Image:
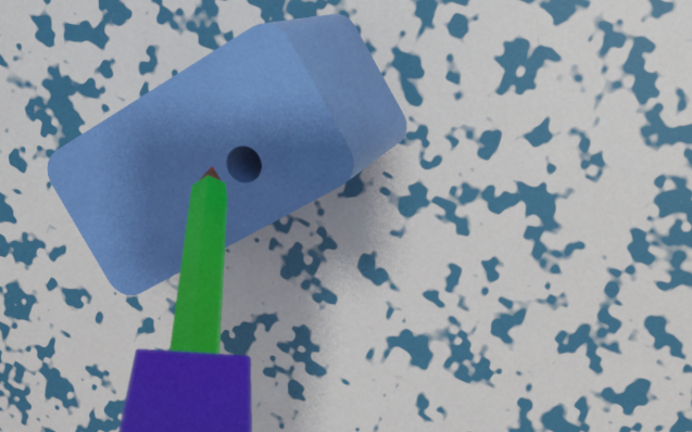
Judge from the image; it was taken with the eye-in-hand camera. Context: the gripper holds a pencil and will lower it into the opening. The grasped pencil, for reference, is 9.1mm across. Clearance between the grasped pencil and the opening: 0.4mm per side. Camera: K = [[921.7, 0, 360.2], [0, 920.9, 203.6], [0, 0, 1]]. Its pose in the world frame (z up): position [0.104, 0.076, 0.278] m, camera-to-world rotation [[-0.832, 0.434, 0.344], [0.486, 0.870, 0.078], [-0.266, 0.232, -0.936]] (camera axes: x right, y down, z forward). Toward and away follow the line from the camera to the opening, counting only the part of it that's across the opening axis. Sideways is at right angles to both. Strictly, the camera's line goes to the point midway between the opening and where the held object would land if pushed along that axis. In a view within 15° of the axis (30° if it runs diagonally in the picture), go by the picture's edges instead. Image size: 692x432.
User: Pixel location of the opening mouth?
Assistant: (244, 164)
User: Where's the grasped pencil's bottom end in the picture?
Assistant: (211, 168)
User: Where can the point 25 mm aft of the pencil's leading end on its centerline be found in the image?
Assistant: (207, 212)
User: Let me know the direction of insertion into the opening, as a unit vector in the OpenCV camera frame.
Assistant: [0.27, -0.23, 0.94]
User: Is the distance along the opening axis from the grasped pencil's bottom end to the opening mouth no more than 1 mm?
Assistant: No
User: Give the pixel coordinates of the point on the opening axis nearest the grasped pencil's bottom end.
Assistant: (226, 173)
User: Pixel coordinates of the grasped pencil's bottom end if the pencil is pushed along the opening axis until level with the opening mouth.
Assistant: (229, 160)
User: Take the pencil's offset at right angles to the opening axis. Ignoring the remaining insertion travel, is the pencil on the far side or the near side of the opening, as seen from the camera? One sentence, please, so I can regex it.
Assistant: It is on the far side.
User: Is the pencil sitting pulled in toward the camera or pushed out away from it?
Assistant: Pushed out away from the camera, 3.2 mm.
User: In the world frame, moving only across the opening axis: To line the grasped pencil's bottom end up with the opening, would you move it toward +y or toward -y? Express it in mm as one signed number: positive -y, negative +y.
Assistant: -2.9
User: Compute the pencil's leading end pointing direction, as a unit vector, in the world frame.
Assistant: [0.21, -0.36, -0.91]
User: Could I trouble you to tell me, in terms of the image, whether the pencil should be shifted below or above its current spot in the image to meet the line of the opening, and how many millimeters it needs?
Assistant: Below, 2.7 mm
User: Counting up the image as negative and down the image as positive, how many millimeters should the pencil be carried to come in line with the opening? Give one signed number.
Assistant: +2.7 mm
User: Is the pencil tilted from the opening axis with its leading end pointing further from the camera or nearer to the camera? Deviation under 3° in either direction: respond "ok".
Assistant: Further
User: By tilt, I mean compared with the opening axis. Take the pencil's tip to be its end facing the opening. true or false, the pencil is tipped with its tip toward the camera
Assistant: false
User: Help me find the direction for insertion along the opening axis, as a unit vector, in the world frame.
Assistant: [0.00, 0.00, -1.00]
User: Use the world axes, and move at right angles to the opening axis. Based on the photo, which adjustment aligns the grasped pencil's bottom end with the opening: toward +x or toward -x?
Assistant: -x
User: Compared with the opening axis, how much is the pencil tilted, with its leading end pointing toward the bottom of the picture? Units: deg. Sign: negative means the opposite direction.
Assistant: -20
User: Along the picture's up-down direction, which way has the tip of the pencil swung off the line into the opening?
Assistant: Upward
